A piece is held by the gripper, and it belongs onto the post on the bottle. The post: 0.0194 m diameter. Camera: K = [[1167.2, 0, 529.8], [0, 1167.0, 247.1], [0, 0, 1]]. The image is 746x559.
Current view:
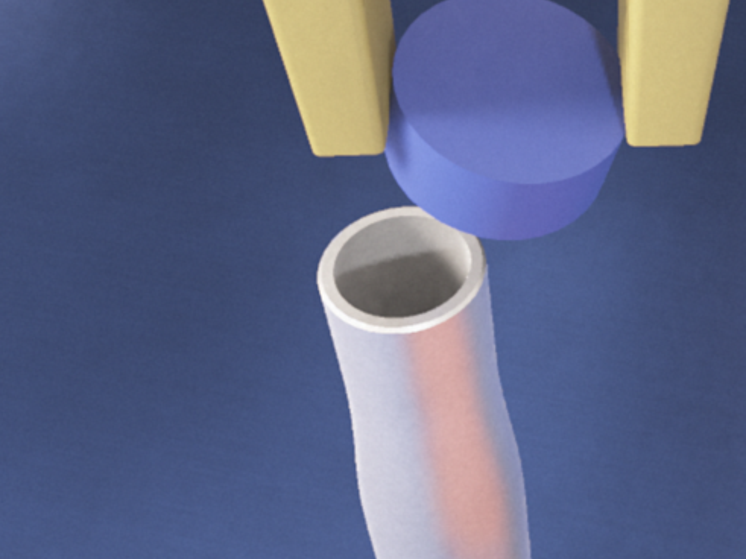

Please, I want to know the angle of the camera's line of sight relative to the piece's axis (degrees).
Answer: 37°

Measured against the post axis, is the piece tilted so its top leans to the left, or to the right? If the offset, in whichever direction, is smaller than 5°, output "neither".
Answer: right

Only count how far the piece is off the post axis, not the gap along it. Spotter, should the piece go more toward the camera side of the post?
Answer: Yes

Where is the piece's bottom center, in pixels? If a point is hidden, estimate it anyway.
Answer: (496, 144)

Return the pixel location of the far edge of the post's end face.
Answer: (396, 206)

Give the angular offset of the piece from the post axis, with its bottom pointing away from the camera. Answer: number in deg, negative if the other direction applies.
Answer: 13

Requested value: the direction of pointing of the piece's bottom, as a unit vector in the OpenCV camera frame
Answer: [-0.19, 0.51, 0.84]

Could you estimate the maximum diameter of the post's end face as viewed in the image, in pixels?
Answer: 169 px

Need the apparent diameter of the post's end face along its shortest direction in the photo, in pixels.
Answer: 123 px

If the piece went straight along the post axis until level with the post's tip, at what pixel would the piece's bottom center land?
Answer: (501, 206)

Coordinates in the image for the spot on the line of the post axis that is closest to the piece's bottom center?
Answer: (390, 203)

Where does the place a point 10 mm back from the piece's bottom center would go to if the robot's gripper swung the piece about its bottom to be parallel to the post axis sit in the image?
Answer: (490, 75)

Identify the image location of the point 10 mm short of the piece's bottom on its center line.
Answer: (512, 90)

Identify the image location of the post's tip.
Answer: (401, 264)
